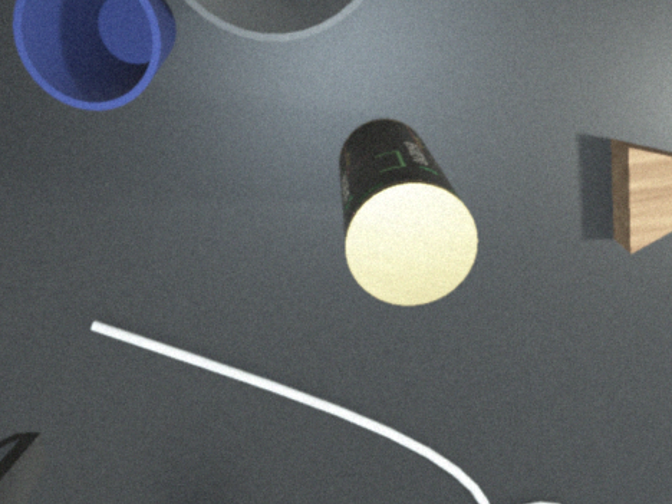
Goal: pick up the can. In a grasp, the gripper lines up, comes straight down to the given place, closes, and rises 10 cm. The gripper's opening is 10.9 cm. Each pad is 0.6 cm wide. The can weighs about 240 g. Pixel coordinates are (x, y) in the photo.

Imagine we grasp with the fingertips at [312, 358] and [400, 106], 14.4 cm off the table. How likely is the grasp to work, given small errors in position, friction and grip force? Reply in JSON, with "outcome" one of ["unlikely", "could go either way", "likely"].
{"outcome": "unlikely"}
